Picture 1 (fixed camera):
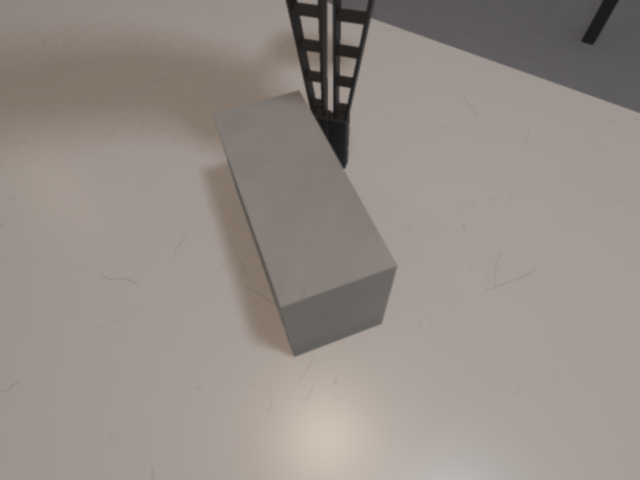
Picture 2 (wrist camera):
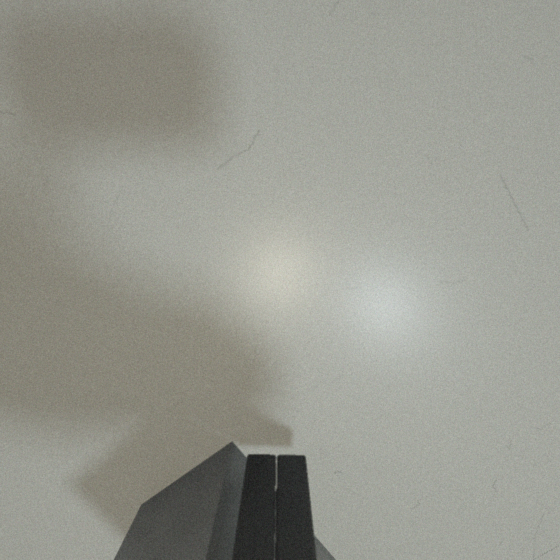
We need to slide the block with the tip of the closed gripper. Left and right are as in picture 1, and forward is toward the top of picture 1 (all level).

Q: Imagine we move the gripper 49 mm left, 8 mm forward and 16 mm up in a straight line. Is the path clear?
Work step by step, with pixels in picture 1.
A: Path of the gripper's tip: (330, 161) to (255, 136)
Height above the table: 12 mm to 28 mm
After 4 mm, a finger hits the block at (300, 95).
Answer: No
